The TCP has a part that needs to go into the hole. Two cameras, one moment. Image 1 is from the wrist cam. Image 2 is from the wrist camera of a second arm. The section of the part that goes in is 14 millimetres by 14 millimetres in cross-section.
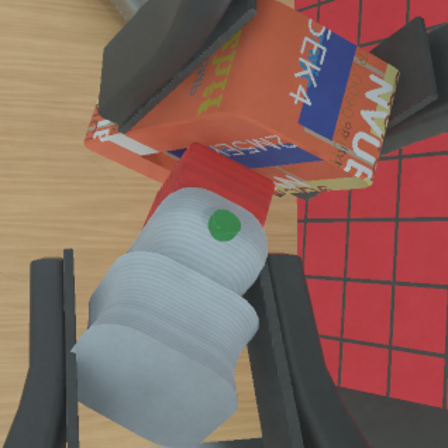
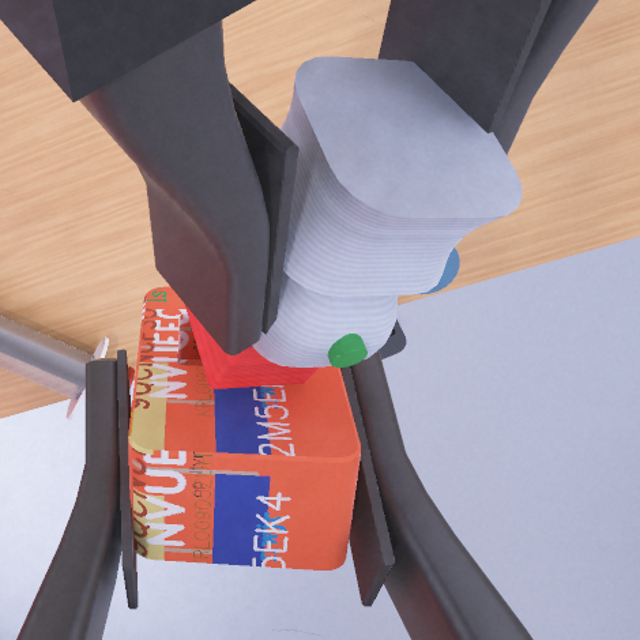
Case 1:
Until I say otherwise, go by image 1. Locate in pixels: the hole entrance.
(197, 168)

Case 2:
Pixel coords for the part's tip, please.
(214, 187)

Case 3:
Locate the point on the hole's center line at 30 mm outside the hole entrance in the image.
(146, 341)

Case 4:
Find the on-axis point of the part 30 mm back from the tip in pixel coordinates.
(163, 331)

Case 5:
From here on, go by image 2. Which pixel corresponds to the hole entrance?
(228, 339)

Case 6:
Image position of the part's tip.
(242, 342)

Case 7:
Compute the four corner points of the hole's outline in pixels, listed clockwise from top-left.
(179, 313), (275, 315), (284, 367), (177, 365)

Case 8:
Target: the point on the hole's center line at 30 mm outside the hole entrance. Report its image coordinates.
(236, 138)

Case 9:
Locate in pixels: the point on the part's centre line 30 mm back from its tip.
(355, 198)

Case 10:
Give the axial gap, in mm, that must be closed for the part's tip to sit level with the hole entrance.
4 mm

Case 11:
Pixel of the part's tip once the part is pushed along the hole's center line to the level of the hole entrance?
(240, 370)

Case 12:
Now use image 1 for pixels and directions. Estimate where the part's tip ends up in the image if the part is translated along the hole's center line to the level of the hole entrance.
(222, 161)

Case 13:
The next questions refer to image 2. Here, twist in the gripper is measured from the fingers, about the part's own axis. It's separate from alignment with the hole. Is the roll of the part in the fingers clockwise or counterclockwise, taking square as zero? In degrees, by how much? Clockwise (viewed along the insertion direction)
Clockwise, 22 degrees

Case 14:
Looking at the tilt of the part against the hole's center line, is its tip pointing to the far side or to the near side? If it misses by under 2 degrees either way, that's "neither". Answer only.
Far side

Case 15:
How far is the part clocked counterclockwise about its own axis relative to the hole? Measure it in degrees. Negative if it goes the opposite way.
+21

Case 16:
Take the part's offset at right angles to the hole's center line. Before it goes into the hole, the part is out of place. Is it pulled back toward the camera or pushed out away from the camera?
Pulled back

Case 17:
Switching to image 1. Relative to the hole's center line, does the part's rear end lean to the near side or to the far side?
Near side

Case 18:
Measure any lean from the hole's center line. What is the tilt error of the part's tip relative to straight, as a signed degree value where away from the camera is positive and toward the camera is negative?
+32°

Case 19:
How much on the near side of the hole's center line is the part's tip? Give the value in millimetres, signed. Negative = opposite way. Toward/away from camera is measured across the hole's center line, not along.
+7

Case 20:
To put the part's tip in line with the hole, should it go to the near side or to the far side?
Far side
